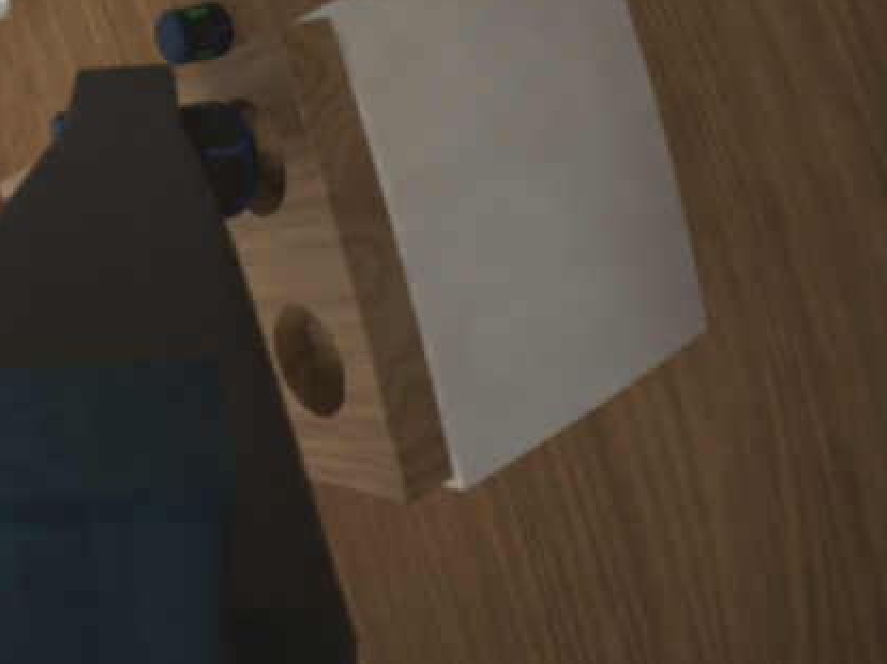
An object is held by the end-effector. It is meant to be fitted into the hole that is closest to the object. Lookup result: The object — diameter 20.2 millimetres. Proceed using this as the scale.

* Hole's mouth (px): [250, 157]
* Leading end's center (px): [232, 157]
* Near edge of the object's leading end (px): [256, 150]
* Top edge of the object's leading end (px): [222, 111]
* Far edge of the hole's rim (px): [221, 165]
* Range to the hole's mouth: 15.9 cm
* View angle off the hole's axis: 59°
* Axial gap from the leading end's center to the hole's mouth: 4 mm
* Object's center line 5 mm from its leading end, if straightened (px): [207, 164]
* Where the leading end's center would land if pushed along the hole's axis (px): [251, 152]

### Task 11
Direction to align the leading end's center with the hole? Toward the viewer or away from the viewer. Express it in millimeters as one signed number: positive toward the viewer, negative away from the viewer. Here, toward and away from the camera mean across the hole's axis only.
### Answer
-1

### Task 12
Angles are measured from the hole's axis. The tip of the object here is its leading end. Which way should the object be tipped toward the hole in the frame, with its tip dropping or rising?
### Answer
rising

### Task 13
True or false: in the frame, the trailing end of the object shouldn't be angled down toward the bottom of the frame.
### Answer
False
